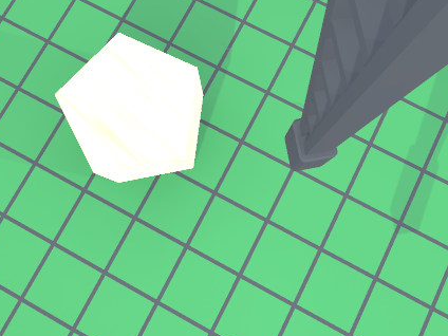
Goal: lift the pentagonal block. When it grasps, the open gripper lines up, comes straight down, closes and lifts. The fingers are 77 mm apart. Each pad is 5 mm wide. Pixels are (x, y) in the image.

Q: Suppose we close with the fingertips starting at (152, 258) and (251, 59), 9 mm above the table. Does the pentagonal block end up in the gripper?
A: No
